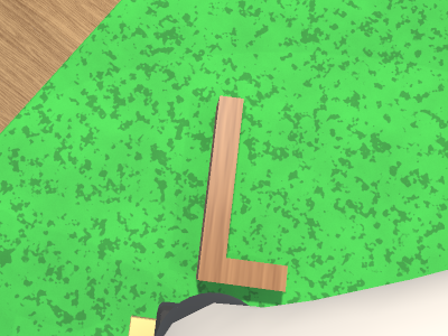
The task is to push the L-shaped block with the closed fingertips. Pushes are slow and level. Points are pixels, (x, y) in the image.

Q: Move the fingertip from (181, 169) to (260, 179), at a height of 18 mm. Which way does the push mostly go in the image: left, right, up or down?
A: right

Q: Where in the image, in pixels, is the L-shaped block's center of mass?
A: (227, 209)

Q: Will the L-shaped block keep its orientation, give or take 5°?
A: No.
